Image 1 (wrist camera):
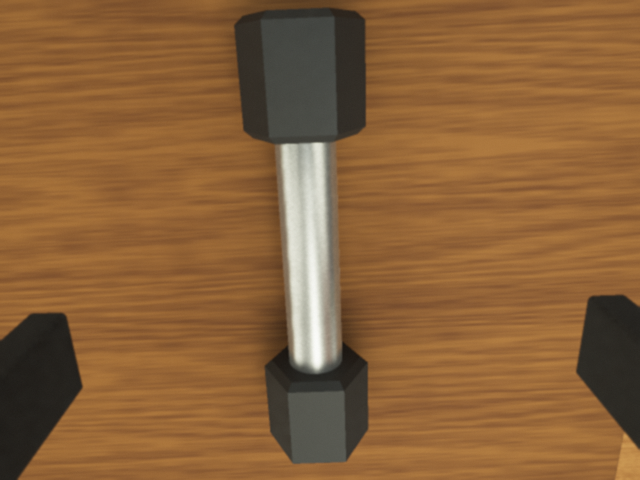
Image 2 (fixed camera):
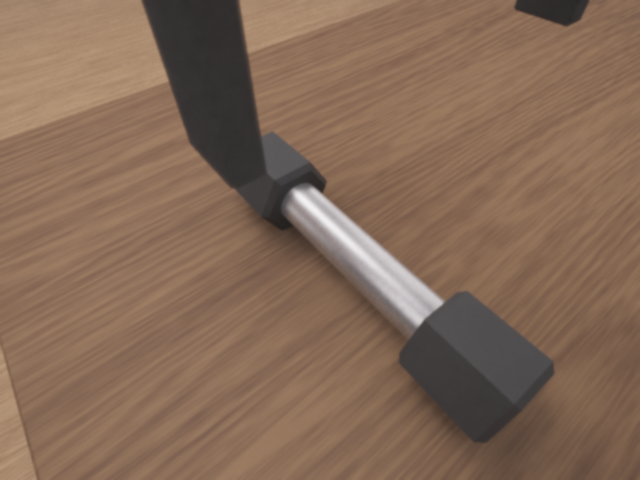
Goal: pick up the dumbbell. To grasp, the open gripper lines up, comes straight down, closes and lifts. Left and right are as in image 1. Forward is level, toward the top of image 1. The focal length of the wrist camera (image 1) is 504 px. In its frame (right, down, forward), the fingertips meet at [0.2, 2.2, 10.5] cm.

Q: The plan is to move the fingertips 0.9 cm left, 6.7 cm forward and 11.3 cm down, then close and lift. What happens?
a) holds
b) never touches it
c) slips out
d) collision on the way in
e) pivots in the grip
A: e

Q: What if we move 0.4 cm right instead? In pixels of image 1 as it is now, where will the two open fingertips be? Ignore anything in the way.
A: [94, 353] and [598, 337]

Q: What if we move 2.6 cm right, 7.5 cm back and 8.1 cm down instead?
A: [259, 401] and [514, 393]

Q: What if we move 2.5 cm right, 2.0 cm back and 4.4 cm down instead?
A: [232, 327] and [578, 316]

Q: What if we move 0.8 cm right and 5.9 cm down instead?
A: [183, 249] and [513, 238]

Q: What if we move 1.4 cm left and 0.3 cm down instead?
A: [14, 344] and [505, 328]

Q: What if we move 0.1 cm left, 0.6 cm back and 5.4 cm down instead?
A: [154, 272] and [489, 261]
